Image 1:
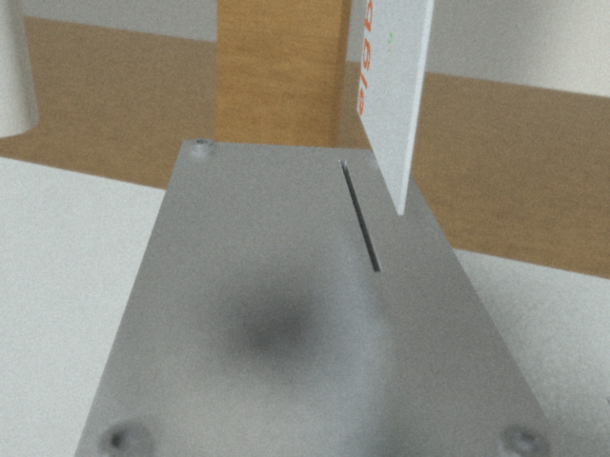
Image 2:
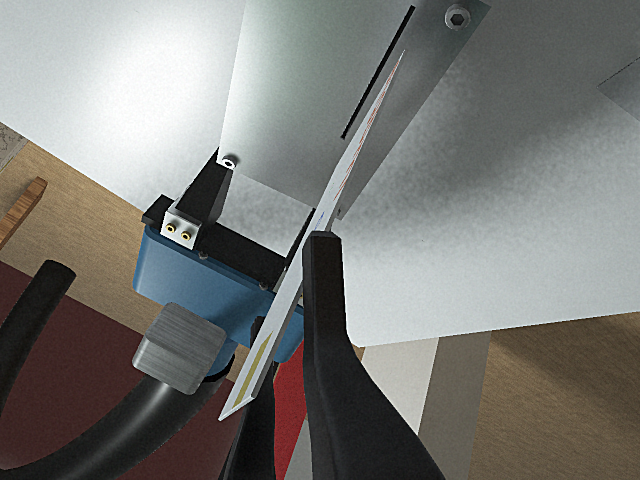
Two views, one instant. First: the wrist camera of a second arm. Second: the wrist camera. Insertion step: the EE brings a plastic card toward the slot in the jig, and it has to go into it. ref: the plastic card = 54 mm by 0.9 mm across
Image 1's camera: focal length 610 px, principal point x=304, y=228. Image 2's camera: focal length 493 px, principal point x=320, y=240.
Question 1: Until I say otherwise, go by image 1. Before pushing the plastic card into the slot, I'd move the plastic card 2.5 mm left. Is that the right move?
Not yet. Swing the plastic card's tail end 3° to the far side, pivoting on its tip. Then make that move, and push it straight in.
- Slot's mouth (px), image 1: x=357, y=205
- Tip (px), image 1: x=375, y=153
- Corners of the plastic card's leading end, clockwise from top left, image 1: x=357, y=112, x=361, y=112, x=401, y=211, x=396, y=211
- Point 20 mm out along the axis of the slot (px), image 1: x=368, y=116
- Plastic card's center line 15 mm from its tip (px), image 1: x=383, y=81
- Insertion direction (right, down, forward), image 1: [-0.08, 0.89, 0.46]
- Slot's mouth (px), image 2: x=371, y=83
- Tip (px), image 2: x=366, y=117
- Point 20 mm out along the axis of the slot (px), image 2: x=352, y=130
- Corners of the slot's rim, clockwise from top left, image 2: x=409, y=9, x=413, y=11, x=344, y=137, x=341, y=136
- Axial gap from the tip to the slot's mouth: 12.5 mm
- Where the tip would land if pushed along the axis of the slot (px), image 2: x=378, y=89
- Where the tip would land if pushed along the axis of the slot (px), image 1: x=368, y=207

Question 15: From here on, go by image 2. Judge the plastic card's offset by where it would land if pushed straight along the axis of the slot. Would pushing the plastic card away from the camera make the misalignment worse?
Yes

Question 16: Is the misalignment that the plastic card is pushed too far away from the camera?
Yes

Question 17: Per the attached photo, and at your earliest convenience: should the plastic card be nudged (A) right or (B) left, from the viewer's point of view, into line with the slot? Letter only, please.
B

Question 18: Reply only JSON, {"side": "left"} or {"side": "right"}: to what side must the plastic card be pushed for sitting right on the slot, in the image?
{"side": "left"}
